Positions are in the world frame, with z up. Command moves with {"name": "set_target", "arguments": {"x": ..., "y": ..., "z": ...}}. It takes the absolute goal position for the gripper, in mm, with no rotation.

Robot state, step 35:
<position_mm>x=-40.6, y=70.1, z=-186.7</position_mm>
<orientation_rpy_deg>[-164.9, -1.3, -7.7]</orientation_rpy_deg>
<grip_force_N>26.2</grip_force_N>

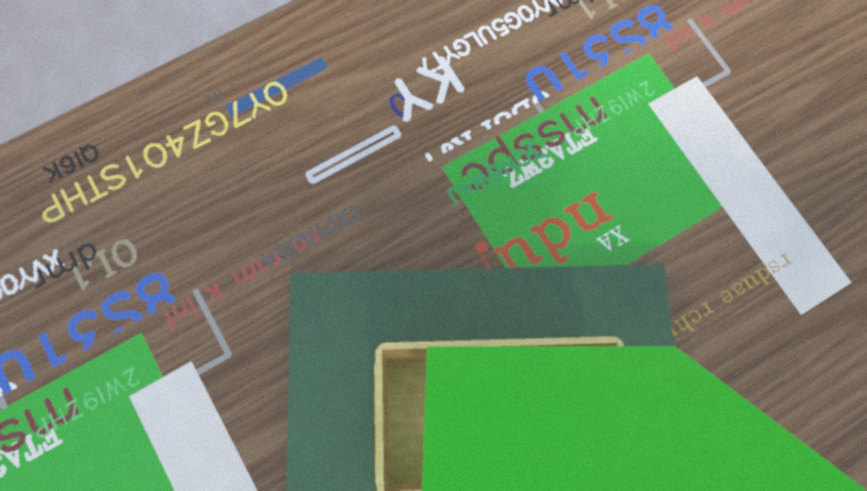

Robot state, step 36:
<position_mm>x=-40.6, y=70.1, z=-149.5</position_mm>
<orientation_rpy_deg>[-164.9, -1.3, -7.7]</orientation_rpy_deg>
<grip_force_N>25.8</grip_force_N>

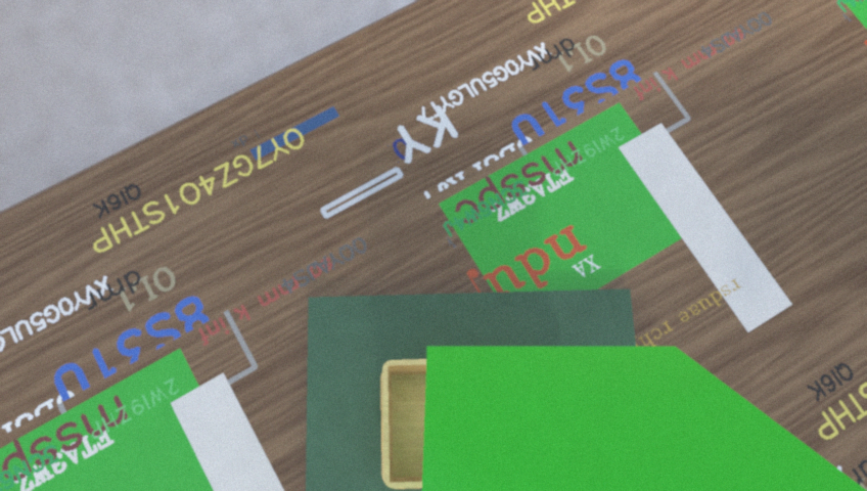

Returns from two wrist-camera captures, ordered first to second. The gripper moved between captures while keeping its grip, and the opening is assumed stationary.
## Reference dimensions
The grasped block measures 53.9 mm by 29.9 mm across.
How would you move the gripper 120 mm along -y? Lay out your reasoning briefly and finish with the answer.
Now at x=-40.6, y=70.1, z=-149.5
Move by x=0.0, y=-120.0, z=0.0
x: -40.6 + 0.0 = -40.6
y: 70.1 - 120.0 = -49.9
z: -149.5 + 0.0 = -149.5
Final answer: {"name": "set_target", "arguments": {"x": -40.6, "y": -49.9, "z": -149.5}}

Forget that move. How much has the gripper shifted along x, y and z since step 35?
x=0.0, y=0.0, z=37.2
